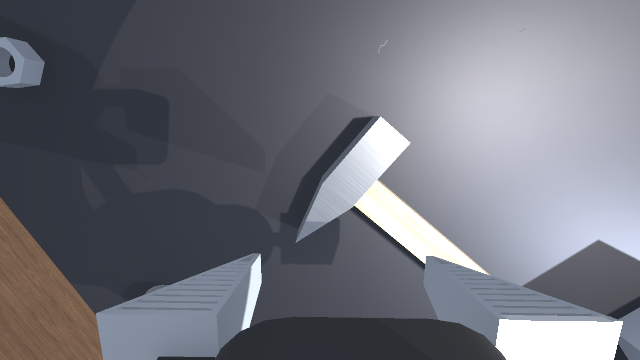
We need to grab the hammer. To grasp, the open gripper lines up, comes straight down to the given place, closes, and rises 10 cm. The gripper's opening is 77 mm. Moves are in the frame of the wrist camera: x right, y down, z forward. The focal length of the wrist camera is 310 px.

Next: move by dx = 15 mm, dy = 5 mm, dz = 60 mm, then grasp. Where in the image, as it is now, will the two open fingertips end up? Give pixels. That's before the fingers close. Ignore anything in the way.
[300, 249] and [416, 251]

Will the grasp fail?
Yes
